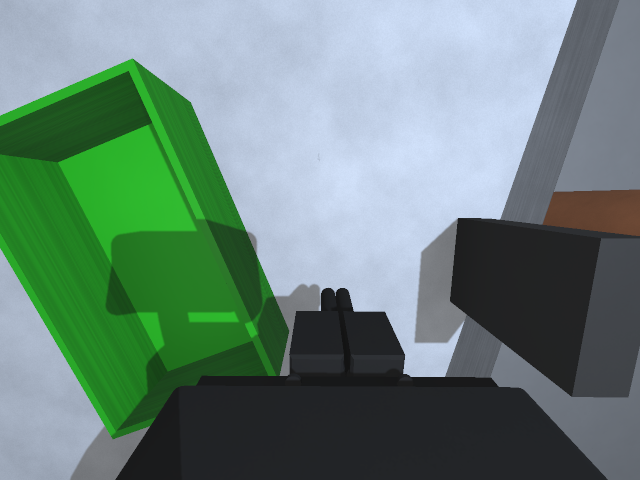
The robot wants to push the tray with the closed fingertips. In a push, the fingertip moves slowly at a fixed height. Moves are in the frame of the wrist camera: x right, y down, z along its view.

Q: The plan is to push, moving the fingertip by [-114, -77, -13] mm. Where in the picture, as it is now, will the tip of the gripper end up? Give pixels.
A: [116, 157]

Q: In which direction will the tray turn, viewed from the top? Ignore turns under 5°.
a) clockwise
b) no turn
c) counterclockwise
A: c
